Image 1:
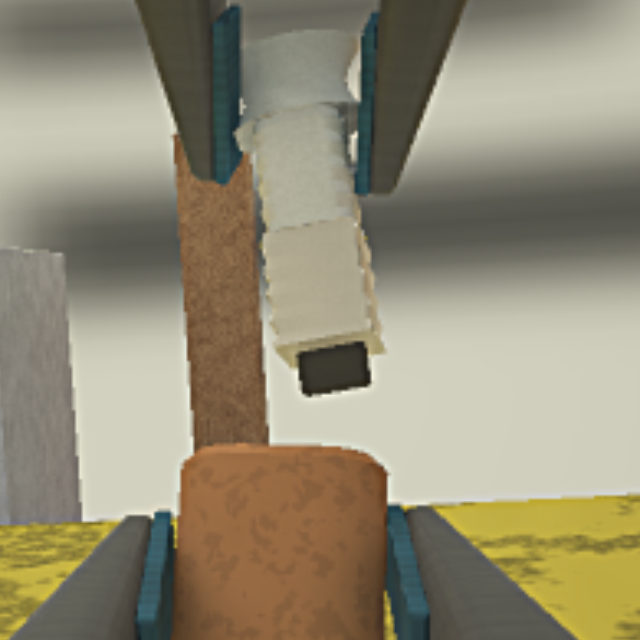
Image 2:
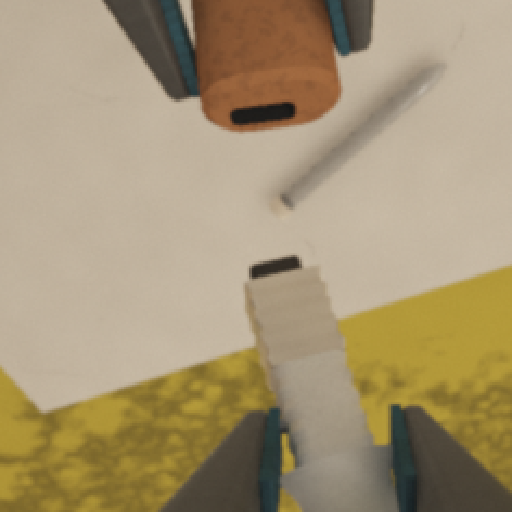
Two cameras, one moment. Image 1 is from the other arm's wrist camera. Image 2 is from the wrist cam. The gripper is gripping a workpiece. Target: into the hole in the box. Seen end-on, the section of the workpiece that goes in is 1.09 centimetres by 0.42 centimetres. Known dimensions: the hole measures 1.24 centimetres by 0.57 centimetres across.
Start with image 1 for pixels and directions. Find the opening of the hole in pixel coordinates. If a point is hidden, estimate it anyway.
(300, 462)
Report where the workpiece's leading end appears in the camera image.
(336, 388)
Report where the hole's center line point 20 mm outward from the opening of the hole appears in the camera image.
(306, 317)
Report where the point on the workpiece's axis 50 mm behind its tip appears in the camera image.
(295, 99)
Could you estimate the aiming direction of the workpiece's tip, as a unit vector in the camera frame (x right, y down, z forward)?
[0.11, 0.95, -0.28]
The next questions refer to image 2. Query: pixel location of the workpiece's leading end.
(273, 264)
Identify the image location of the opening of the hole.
(263, 113)
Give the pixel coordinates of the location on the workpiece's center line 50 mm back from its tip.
(346, 493)
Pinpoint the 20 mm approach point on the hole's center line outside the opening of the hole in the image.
(275, 207)
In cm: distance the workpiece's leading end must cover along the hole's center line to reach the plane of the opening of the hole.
1.8 cm
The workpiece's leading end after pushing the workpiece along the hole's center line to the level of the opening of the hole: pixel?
(264, 188)
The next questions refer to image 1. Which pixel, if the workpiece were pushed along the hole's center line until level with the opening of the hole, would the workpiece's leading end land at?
(332, 506)
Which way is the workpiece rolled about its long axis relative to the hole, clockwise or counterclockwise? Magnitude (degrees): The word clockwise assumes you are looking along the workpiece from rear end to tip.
clockwise, 7 degrees
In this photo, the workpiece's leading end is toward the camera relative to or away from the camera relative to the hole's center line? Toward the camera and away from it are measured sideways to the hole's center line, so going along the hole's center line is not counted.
away
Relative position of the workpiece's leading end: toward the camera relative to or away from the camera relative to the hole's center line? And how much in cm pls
away, 2.7 cm
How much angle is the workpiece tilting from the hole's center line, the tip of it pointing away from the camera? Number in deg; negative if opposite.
+3
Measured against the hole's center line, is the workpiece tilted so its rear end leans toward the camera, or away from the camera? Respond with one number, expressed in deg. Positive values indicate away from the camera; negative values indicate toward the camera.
-3
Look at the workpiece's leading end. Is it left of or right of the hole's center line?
right
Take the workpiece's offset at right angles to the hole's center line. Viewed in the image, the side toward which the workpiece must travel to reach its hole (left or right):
Left
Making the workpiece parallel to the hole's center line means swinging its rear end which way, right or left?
right
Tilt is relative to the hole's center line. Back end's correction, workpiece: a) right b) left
a
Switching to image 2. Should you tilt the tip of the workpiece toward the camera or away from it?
toward
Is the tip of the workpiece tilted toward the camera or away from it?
away
